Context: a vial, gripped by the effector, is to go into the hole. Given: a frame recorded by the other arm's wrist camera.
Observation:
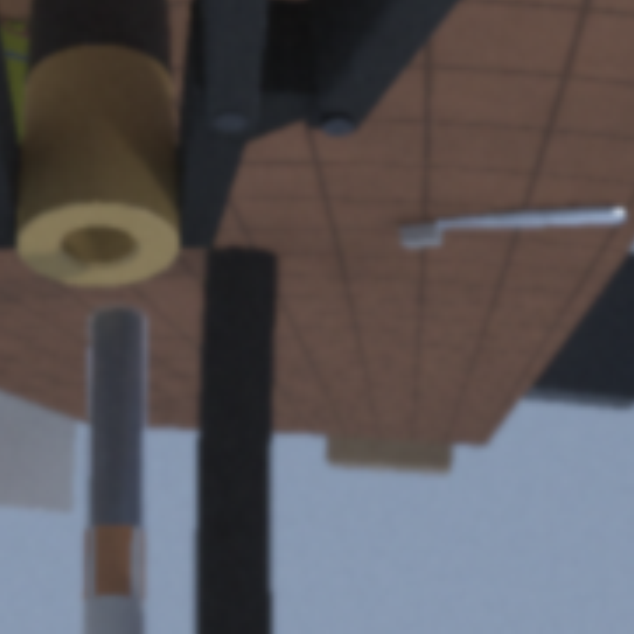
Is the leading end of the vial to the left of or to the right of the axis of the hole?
right
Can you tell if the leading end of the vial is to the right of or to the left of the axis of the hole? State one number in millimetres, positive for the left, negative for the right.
-3.5
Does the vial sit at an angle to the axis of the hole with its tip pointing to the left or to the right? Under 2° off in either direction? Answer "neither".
neither
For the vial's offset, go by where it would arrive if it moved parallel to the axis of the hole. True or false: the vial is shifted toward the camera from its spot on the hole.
False
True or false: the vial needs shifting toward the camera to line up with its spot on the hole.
True
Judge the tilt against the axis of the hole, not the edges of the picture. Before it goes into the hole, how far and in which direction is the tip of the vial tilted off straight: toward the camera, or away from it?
2° toward the camera
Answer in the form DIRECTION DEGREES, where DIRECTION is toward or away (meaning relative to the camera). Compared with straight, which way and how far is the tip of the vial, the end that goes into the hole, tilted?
toward 2
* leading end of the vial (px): [118, 314]
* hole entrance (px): [97, 248]
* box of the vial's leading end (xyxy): [92, 303, 143, 324]
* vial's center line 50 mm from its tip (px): [114, 596]
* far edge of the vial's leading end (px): [117, 324]
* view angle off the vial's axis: 64°
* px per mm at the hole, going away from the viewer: 2.9
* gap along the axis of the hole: 10.8 mm
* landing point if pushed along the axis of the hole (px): [117, 261]
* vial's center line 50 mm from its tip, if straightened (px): [118, 593]
